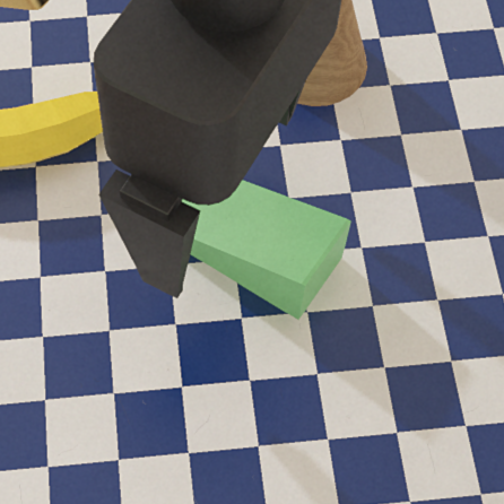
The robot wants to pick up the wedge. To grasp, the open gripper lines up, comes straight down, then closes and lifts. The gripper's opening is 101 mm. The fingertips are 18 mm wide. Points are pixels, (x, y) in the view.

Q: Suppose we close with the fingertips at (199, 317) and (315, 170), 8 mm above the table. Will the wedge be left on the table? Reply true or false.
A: false
